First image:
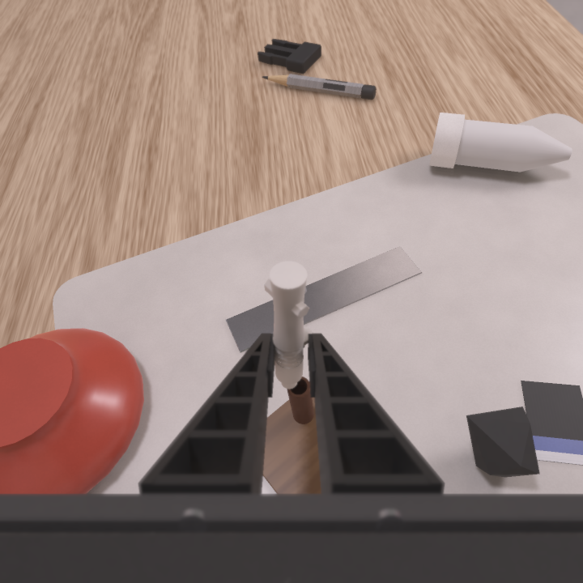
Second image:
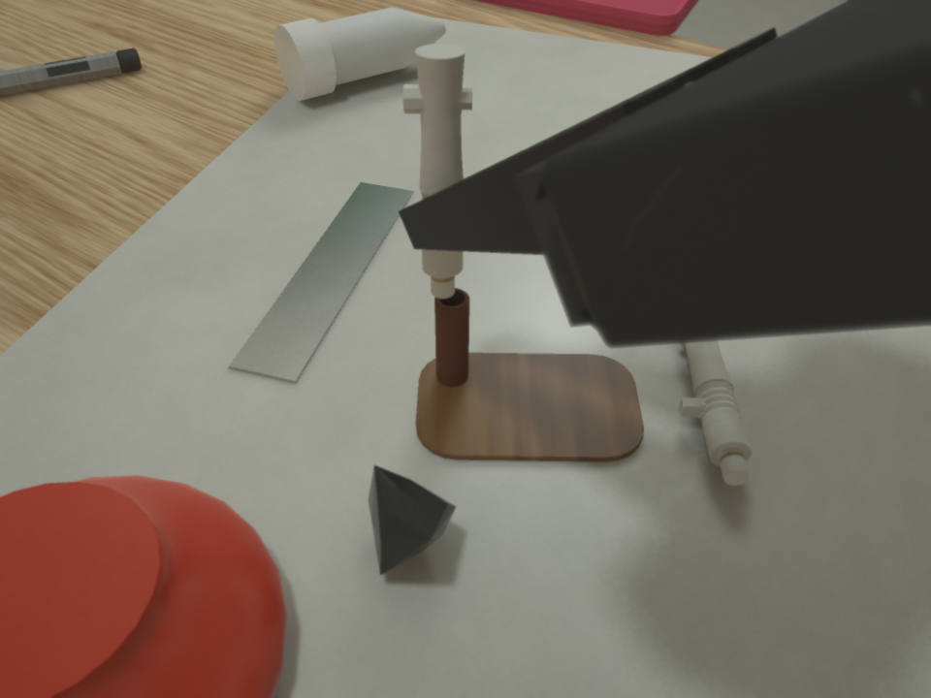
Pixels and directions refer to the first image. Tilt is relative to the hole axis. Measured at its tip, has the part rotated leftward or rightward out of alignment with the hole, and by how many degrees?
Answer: Leftward, 6°

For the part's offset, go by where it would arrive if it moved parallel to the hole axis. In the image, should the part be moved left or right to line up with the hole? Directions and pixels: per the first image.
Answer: Right

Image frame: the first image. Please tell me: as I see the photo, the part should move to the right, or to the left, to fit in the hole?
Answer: To the right

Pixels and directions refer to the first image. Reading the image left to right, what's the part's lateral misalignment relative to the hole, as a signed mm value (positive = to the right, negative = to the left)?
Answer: -3.3 mm

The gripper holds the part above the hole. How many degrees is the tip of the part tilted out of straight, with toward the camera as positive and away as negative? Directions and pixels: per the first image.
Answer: +3°

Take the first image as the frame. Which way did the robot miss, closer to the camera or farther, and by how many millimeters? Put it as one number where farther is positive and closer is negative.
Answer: +0.9 mm
